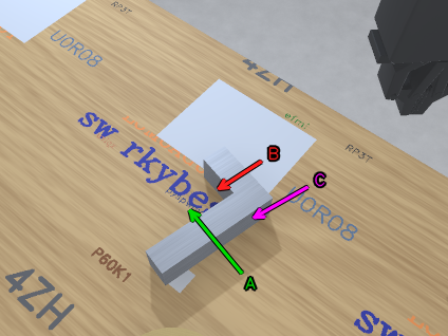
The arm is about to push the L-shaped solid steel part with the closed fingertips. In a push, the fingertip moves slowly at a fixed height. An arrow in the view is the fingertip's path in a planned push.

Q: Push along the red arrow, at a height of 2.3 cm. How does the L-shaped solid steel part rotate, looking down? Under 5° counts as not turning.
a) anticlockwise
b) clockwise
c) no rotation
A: a
